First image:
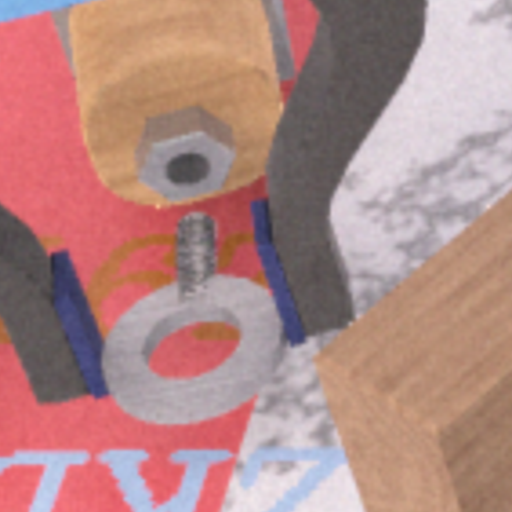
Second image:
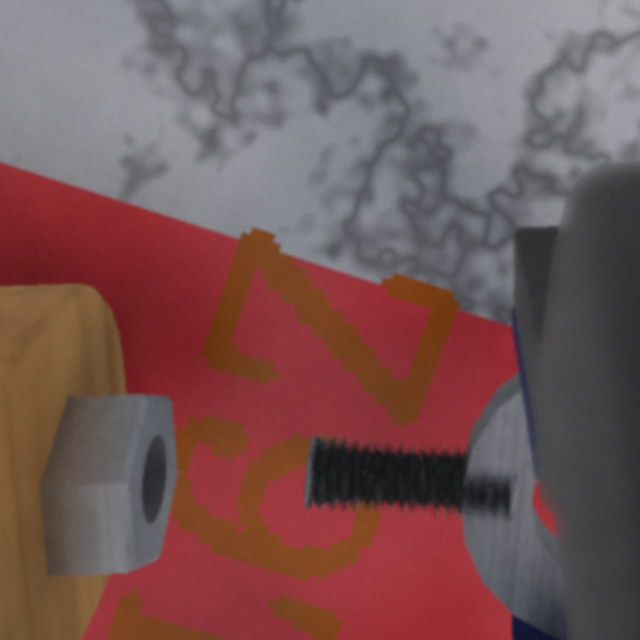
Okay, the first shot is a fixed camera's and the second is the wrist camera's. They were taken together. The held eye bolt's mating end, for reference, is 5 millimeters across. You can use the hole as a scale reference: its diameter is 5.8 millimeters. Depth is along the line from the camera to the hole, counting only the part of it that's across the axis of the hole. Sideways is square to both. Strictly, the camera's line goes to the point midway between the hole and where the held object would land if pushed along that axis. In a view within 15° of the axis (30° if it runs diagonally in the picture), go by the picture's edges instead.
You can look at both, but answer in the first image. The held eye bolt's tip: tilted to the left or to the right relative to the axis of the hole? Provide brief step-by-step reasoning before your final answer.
Tip at [196, 225]
30 mm back along its center line: [194, 398]
If it were straight, that would be at [222, 392]
The difference has a component of 28.5 px to the left
At about 8.58 px/mm, that's 28.5 / 8.58 = 3.3 mm
Its back end leans asin(3.3 / 30) = 6° that way, so its tip points to the right
Final answer: right

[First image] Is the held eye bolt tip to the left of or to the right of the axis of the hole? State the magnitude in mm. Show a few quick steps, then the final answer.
Tip at [196, 225], hole at [187, 169]
Gap along the axis ≈ 10.8 mm
Pushed straight in, it lands at [188, 168]
Its miss has a component of 0.5 px to the right
Scale that way ≈ 8.06 px/mm
Offset = 0.5 / 8.06 = 0.1 mm
Final answer: 0.1 mm right

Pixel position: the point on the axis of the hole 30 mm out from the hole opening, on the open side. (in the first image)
[212, 331]

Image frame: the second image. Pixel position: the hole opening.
[154, 478]

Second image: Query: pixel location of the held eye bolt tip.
[308, 471]

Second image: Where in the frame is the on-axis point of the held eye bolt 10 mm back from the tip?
[450, 480]

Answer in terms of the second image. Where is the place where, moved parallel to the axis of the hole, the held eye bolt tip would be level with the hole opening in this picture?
[154, 477]

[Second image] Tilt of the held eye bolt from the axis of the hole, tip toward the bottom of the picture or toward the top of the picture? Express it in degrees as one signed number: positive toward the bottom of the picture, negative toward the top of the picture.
-6
